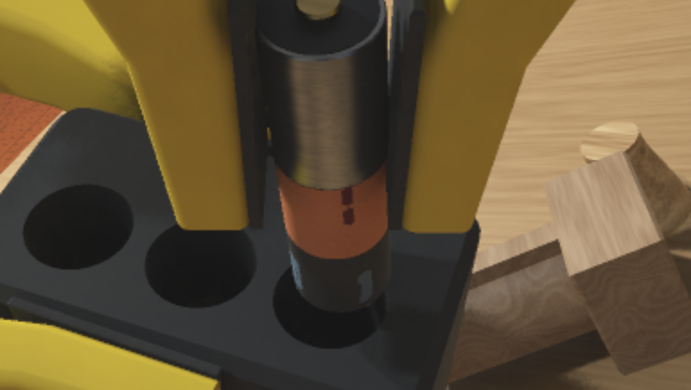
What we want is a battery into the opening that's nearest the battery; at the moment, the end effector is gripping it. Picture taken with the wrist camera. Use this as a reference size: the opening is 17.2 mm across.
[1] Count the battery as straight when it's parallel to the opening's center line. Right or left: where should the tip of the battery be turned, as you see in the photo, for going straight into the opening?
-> left
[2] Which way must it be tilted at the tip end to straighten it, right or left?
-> left
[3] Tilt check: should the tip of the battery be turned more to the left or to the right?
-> left
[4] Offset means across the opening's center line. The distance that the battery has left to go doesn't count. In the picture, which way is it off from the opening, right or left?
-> right
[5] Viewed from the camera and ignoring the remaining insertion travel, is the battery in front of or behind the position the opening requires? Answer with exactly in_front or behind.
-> behind
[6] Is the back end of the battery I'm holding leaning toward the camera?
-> Yes.
